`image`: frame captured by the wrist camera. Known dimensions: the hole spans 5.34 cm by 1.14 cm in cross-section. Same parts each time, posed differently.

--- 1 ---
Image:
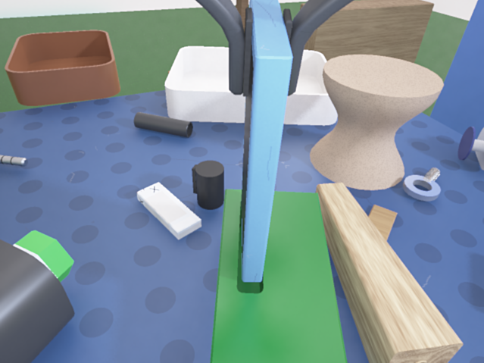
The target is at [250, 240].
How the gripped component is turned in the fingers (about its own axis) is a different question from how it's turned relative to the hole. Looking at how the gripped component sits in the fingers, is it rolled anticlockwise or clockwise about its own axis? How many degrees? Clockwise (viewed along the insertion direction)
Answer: 0°

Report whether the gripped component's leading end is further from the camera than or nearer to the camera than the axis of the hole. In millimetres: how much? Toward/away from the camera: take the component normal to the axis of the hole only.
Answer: Further, 3.4 mm

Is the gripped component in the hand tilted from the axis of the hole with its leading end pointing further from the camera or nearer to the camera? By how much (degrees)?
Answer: 0°

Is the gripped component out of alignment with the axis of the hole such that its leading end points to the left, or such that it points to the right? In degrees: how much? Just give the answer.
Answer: 0°

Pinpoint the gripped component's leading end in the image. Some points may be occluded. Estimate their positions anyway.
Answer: [250, 234]

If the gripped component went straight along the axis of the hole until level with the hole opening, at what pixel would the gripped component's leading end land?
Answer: [250, 234]

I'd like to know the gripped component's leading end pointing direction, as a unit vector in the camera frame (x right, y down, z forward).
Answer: [-0.03, 0.71, 0.71]

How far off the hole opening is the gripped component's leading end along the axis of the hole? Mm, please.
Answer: 0.2 mm

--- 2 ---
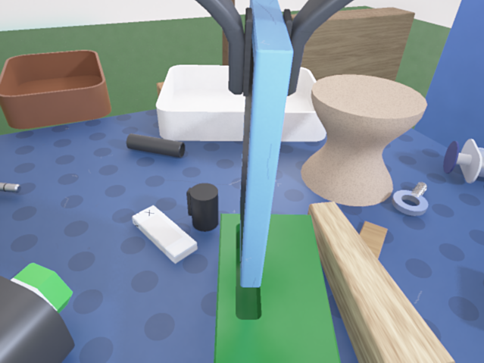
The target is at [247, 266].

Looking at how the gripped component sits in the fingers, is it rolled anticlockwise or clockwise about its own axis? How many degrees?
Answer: 0°

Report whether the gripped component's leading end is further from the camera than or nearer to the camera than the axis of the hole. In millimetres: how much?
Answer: Further, 6.6 mm

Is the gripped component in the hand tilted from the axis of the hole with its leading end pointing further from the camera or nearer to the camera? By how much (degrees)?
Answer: Nearer, 1°

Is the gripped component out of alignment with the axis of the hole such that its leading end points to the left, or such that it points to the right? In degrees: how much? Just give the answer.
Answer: 0°

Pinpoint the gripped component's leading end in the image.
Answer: [249, 239]

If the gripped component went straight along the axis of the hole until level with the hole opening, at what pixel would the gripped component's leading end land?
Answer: [247, 254]

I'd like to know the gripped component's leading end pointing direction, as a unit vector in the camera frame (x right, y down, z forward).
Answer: [-0.04, 0.73, 0.68]

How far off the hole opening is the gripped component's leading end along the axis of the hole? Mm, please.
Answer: 12.4 mm

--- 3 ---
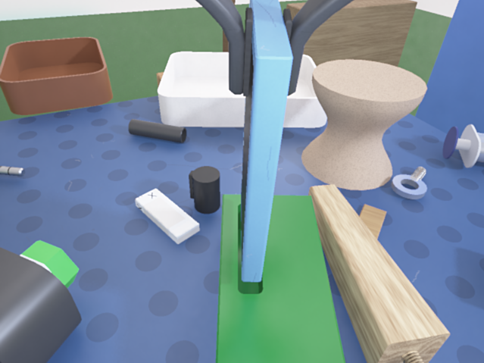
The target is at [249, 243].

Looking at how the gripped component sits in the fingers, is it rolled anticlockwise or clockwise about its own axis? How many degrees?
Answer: 0°

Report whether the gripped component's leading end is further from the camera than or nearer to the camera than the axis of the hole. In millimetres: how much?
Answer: 0.0 mm

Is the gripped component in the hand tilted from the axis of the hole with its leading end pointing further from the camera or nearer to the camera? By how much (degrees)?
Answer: 0°

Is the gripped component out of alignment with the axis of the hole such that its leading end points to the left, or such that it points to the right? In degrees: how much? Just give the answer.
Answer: 0°

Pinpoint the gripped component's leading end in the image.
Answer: [249, 234]

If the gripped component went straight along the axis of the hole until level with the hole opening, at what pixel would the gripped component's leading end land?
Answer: [249, 243]

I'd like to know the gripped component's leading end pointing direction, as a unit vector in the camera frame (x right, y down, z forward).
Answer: [-0.03, 0.71, 0.71]

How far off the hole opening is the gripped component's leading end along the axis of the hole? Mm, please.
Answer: 7.9 mm

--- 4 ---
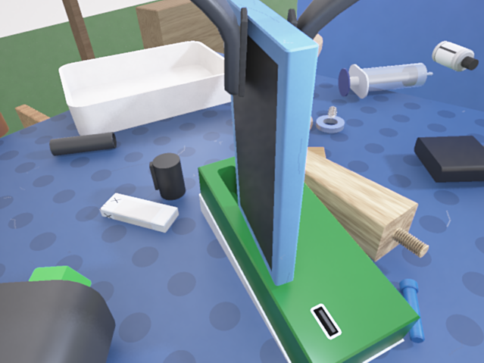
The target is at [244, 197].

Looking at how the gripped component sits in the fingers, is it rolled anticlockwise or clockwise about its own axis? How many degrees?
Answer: Anticlockwise, 18°

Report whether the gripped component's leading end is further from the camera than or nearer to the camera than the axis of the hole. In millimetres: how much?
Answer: Nearer, 29.0 mm

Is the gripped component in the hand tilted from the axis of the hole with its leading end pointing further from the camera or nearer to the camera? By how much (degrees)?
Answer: Nearer, 1°

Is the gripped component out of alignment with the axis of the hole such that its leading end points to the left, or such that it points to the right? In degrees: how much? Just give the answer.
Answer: Right, 3°

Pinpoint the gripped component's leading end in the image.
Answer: [263, 239]

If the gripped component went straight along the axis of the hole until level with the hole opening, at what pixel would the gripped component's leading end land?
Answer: [262, 242]

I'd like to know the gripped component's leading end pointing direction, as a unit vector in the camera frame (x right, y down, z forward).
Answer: [0.04, 0.73, 0.68]

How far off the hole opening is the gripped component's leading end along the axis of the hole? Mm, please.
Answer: 2.4 mm

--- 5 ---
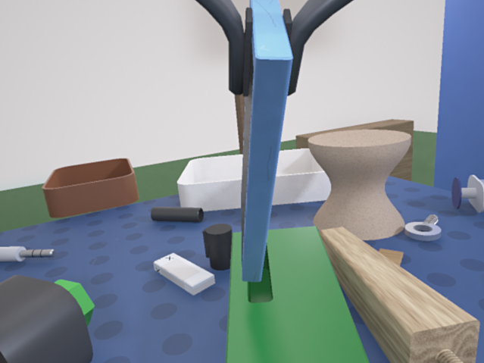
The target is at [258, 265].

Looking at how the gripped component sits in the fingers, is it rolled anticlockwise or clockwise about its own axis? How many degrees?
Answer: 0°

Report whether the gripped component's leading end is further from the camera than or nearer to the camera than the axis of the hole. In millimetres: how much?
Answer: Nearer, 1.7 mm

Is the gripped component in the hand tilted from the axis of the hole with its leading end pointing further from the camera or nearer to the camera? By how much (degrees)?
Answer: Further, 22°

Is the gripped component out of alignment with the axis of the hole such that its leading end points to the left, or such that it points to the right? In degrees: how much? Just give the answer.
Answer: Left, 6°

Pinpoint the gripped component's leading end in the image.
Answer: [249, 234]

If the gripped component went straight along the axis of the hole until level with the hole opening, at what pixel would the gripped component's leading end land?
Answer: [253, 267]

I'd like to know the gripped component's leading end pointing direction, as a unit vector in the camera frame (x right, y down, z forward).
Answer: [-0.03, 0.71, 0.71]

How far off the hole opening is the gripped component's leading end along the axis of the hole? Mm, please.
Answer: 19.6 mm

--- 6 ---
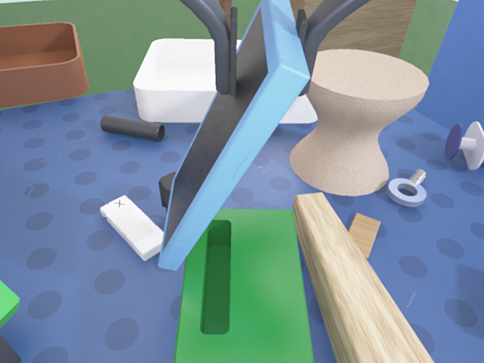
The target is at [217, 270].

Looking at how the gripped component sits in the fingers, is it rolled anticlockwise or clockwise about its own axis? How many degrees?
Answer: 0°

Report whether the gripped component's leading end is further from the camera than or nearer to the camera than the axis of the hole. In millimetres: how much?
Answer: Further, 27.8 mm

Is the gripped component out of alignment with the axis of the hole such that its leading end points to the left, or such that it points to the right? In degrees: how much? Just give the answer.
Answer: Left, 24°

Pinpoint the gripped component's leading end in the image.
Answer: [174, 221]

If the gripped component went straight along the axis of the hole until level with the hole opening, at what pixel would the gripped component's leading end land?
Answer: [175, 223]

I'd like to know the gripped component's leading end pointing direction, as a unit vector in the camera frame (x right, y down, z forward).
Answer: [-0.44, 0.62, 0.66]

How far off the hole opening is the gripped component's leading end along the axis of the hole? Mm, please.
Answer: 1.9 mm

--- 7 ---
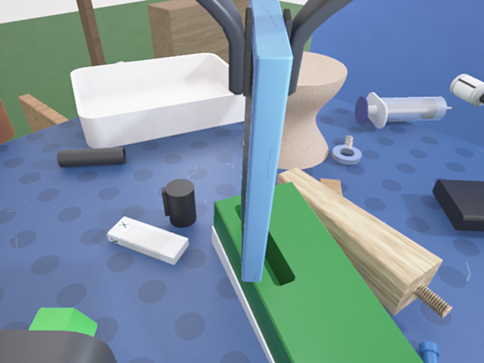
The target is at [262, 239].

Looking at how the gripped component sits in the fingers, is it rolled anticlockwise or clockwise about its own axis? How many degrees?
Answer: 0°

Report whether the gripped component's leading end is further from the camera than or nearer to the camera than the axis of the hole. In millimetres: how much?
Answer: Nearer, 6.4 mm

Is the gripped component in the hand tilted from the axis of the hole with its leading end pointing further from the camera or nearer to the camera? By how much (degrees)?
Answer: Further, 1°

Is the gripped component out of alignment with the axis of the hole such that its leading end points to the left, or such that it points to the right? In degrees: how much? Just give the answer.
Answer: Right, 2°

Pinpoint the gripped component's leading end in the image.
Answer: [249, 234]

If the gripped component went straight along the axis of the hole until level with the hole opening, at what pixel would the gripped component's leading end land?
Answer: [248, 247]

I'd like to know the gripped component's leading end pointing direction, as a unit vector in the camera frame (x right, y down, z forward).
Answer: [-0.03, 0.71, 0.71]

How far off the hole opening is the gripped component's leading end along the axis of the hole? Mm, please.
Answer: 11.1 mm

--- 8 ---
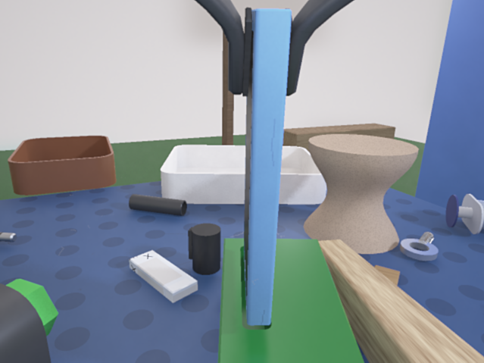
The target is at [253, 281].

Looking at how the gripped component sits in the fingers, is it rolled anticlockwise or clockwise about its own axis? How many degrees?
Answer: 0°

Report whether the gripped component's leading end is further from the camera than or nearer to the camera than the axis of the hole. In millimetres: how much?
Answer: Nearer, 6.5 mm

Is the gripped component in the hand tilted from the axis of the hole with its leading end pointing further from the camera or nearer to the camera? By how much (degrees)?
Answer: Further, 1°

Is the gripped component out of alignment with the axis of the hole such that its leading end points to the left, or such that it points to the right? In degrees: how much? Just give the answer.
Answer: Right, 1°

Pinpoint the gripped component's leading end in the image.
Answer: [255, 277]

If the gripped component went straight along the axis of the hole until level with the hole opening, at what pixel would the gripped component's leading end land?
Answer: [254, 291]

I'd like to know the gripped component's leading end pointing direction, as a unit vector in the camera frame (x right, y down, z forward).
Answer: [-0.01, 0.90, 0.44]

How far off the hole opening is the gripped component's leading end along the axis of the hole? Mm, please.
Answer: 7.8 mm
